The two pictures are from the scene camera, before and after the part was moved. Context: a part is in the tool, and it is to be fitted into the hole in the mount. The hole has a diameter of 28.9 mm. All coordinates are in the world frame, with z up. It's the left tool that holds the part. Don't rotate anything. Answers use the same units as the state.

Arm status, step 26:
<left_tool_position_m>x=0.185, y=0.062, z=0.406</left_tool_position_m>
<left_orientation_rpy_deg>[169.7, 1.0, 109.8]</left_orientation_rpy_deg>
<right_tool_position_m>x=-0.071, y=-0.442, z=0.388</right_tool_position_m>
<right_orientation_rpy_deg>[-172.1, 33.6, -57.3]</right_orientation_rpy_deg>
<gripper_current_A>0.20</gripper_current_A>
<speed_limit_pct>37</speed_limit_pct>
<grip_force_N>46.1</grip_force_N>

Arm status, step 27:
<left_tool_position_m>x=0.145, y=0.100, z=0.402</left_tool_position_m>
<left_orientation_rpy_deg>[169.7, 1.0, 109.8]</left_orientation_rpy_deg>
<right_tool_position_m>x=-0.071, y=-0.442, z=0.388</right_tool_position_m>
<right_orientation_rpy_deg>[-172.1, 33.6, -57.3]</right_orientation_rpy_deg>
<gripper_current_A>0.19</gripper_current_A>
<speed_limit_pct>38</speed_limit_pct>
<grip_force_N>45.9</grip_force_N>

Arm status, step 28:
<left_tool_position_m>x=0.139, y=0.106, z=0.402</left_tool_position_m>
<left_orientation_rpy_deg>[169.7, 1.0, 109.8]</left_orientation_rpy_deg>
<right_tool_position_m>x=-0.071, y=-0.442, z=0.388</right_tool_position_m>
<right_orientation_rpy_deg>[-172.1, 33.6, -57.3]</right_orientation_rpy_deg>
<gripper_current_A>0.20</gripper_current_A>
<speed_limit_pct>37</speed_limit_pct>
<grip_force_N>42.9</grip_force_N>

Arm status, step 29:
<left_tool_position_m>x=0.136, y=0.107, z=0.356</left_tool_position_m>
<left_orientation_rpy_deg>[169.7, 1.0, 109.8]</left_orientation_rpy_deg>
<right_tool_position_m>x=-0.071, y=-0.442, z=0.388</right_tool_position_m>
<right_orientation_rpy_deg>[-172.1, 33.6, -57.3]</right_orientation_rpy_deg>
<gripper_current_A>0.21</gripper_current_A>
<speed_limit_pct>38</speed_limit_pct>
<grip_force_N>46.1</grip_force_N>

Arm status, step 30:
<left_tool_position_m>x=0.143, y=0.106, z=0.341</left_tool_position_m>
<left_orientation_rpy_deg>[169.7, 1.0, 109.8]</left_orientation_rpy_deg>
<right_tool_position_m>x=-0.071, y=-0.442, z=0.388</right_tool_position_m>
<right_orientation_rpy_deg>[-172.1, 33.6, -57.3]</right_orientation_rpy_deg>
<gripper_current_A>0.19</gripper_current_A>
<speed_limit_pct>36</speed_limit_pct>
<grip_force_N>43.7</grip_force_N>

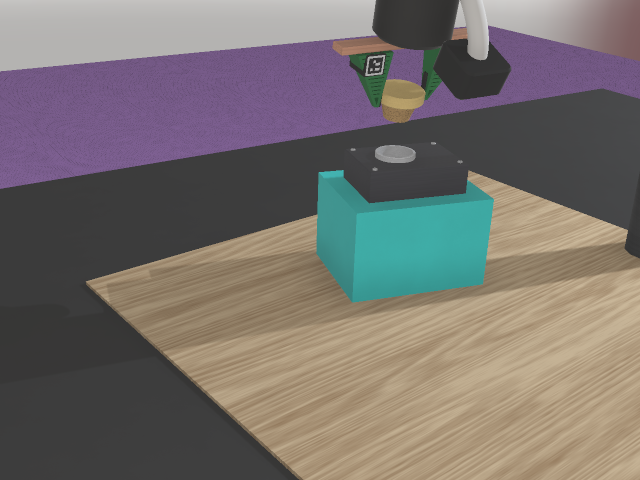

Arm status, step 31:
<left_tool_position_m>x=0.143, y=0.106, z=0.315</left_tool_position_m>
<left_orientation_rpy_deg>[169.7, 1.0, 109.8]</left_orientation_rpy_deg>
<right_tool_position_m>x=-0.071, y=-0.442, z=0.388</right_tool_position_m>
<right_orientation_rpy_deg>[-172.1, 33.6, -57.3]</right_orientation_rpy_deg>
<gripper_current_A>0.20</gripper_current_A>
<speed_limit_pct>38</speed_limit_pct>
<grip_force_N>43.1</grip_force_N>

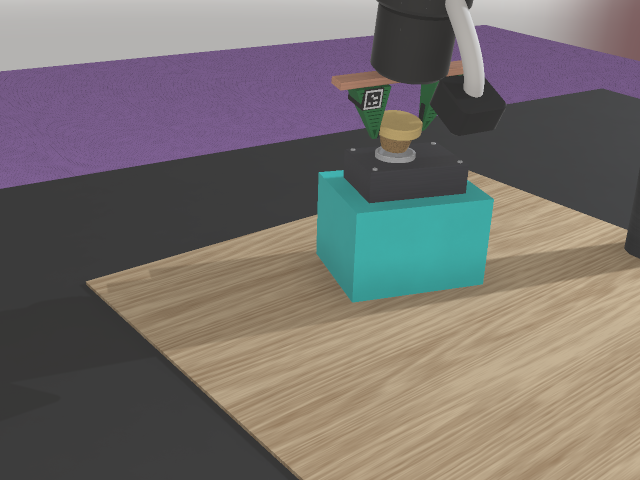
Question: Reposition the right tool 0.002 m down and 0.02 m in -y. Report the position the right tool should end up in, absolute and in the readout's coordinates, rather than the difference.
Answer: x=-0.071, y=-0.462, z=0.386
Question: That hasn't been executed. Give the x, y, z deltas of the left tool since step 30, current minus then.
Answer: x=0.000, y=0.000, z=-0.026
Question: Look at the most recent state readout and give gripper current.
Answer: 0.20 A
